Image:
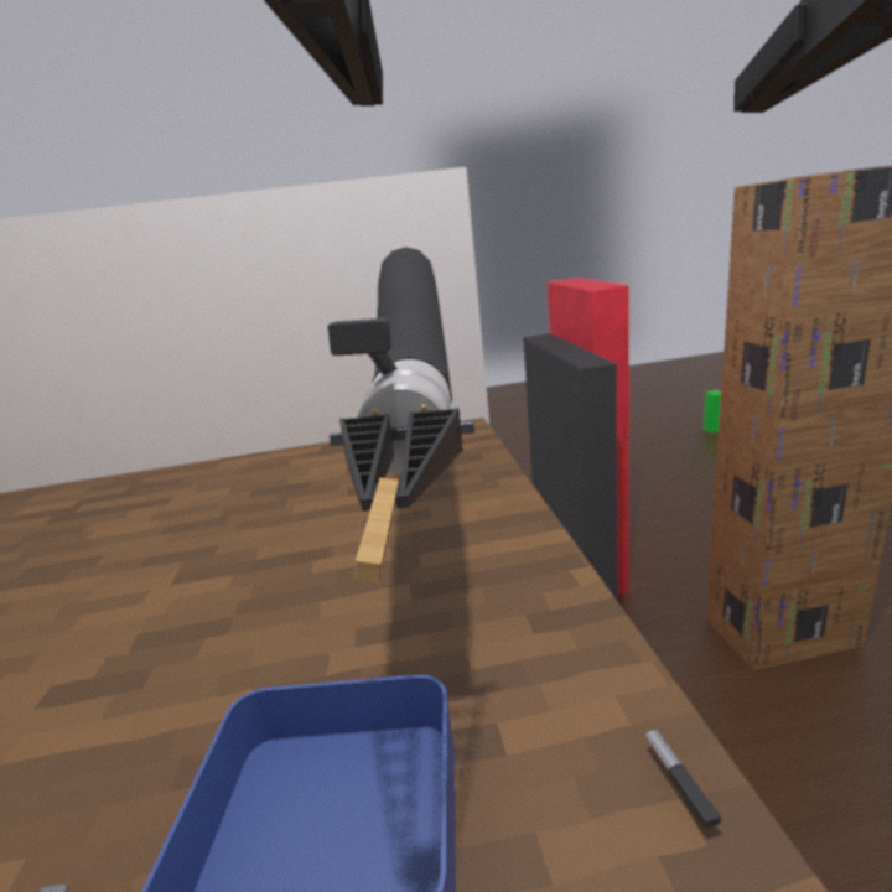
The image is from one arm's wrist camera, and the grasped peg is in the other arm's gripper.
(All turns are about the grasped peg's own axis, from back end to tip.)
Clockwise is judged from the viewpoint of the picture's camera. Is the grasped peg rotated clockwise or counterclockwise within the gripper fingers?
clockwise

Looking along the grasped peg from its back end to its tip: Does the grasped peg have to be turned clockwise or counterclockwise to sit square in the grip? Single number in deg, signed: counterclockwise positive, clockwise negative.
-13
